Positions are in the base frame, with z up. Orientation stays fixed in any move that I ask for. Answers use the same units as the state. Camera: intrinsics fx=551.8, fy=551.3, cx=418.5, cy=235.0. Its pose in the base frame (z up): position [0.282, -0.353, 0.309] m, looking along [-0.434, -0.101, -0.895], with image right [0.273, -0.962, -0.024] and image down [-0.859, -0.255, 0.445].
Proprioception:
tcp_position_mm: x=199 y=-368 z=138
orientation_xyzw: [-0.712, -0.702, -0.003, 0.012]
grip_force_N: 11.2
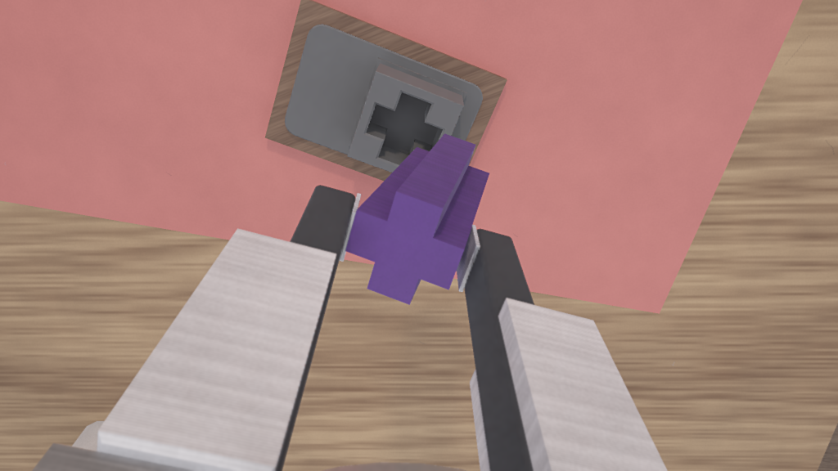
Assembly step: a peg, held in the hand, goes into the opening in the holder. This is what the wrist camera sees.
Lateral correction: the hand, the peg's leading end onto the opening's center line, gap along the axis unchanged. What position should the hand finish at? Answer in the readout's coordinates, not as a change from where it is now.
x=202 y=-345 z=138
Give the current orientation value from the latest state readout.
[-0.712, -0.702, -0.003, 0.012]
